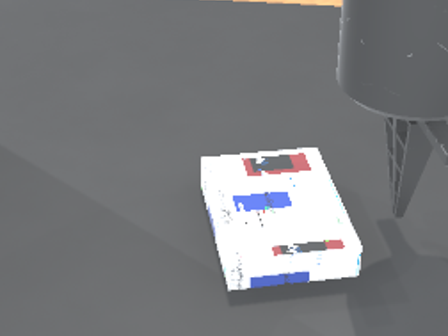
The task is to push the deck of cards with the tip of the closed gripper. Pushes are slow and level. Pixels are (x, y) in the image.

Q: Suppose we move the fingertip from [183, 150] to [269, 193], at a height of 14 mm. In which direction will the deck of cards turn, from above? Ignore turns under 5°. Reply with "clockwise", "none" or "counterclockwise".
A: none
